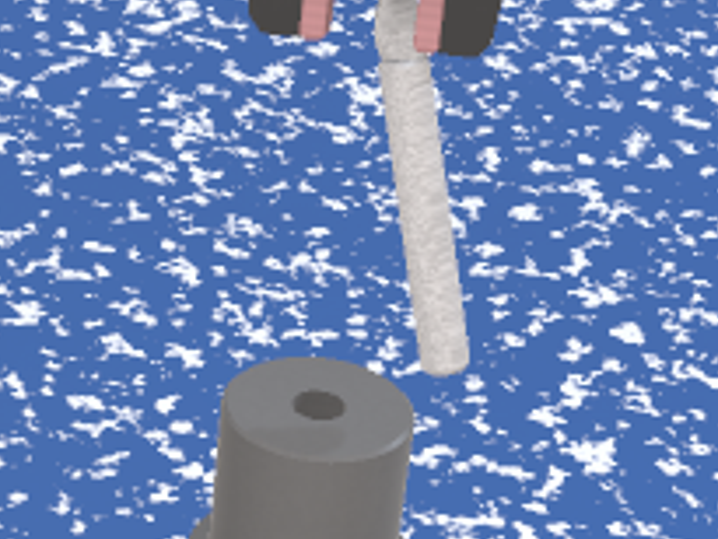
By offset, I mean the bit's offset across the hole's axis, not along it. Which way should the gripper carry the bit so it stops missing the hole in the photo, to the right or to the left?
It should carry it to the left.
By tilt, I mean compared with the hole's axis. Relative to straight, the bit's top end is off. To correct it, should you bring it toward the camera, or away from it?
toward
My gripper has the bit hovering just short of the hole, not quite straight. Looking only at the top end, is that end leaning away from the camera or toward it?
Away from the camera.
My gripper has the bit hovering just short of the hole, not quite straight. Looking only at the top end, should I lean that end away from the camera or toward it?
Toward the camera.
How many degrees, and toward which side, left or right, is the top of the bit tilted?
14.8 degrees, left
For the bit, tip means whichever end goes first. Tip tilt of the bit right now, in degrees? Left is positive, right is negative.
-14.8°
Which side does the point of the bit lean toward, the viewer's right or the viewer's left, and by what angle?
The viewer's right, 14.8°
